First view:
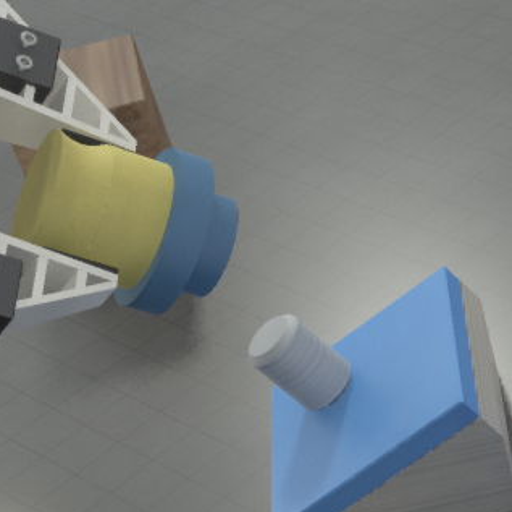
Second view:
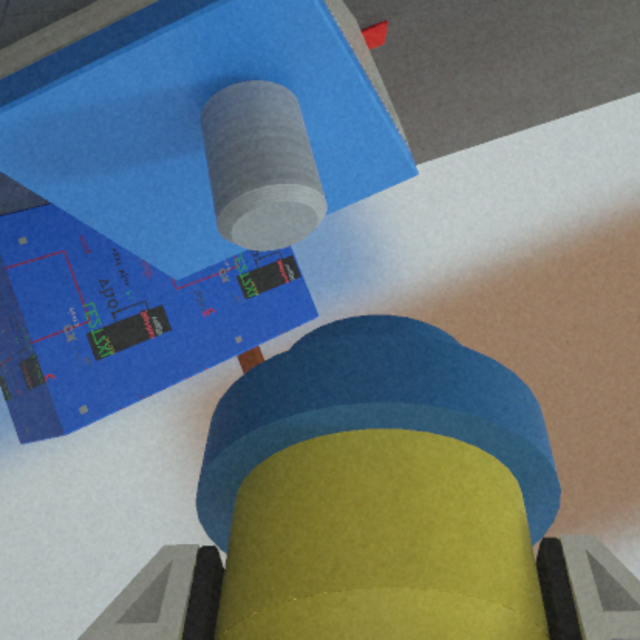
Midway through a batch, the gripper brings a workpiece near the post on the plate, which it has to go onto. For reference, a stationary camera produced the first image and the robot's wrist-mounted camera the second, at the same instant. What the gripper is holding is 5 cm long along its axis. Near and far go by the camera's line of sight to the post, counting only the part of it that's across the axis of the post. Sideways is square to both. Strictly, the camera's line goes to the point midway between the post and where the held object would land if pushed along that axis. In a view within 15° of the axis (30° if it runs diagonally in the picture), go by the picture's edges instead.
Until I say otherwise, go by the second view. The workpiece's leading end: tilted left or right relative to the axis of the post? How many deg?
right, 13 degrees

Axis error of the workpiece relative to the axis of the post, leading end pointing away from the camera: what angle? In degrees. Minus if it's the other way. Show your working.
If it were straight, the workpiece would be seen about 72° from end-on
It's seen about 53° from end-on
Its rear end leans 72 - 53 = 19° closer to the camera, so its leading end points farther from the camera
=> 19

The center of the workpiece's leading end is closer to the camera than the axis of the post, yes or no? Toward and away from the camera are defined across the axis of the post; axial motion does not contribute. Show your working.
The second view: leading end at [376, 380], post at [275, 227]
The first view: leading end at [215, 248], post at [267, 336]
Let g be the gap along the axis, d the offset away from the second view's camera, and s the offset to the right in the second view
s ≈ 9.5 mm
In the second view it looks 25.4 mm out along the axis: 0.85 g + 0.53 d - 0.03 s = 25.4
In the first view it looks 26.6 mm out along the axis: 0.9 g - 0.3 d + 0.31 s = 26.6
Solving: g = 27.7 mm, d = 4.1 mm
=> no

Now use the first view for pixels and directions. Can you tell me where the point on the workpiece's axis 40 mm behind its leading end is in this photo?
[72, 203]

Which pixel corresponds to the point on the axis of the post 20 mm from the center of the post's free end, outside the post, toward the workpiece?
[216, 294]

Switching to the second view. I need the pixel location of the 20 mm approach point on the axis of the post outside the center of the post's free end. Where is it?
[299, 339]

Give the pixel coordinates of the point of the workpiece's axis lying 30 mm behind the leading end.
[380, 600]

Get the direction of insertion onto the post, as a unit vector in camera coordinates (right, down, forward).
[-0.27, -0.78, 0.56]

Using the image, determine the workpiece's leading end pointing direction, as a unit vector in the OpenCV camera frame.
[-0.02, -0.59, 0.81]

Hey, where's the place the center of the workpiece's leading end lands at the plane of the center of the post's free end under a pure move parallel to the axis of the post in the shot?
[333, 225]

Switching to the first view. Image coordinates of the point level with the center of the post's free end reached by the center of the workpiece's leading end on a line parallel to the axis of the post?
[285, 307]

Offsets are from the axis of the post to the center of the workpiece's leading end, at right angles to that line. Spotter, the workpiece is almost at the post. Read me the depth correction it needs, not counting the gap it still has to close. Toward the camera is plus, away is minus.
+4.0 mm

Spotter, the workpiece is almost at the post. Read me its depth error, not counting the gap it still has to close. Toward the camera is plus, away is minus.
-4.0 mm
